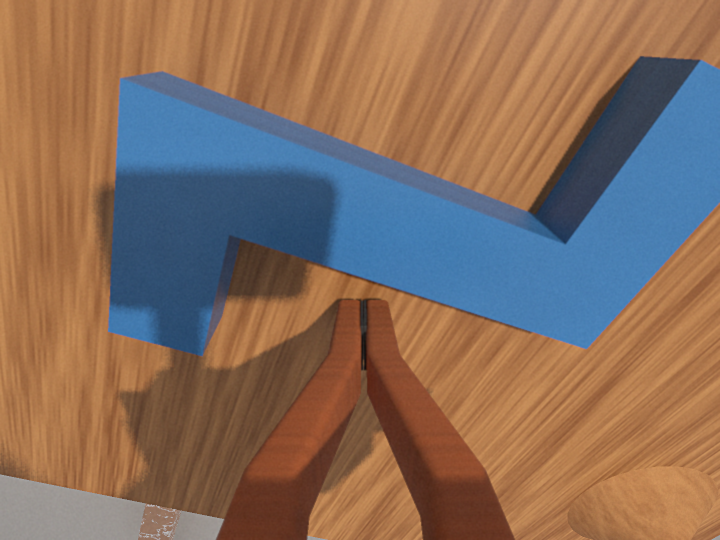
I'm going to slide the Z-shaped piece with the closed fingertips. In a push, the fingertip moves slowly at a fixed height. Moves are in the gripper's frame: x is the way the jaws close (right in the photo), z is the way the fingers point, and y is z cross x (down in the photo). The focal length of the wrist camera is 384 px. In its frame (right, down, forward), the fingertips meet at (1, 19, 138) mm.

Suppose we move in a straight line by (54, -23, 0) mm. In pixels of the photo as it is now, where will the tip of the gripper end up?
(526, 265)

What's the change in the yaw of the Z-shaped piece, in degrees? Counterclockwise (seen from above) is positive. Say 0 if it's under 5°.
13
